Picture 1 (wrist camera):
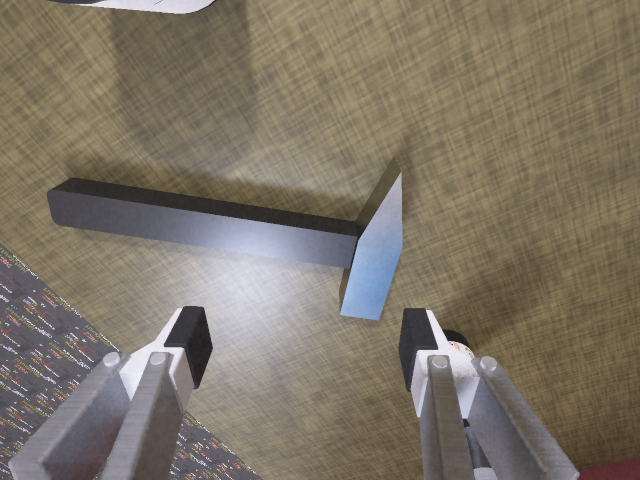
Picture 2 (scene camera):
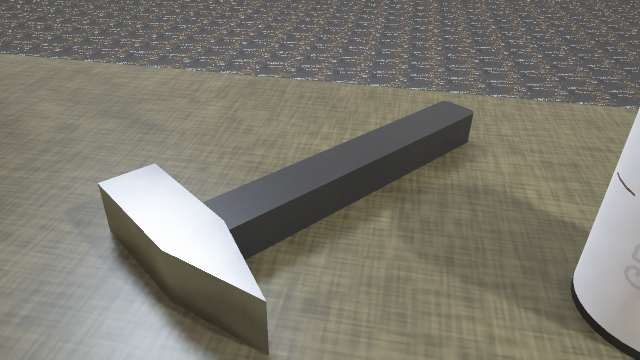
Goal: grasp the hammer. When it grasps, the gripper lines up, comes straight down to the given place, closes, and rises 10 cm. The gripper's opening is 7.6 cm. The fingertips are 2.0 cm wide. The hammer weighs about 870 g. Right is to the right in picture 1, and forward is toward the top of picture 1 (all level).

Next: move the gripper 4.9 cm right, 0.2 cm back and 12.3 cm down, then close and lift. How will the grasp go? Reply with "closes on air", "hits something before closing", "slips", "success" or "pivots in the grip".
pivots in the grip

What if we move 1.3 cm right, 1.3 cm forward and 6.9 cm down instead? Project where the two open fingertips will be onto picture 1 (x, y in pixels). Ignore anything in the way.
(266, 220) and (406, 220)

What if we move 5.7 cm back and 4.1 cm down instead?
(244, 351) and (377, 352)

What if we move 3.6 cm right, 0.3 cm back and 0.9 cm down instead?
(300, 321) and (482, 322)
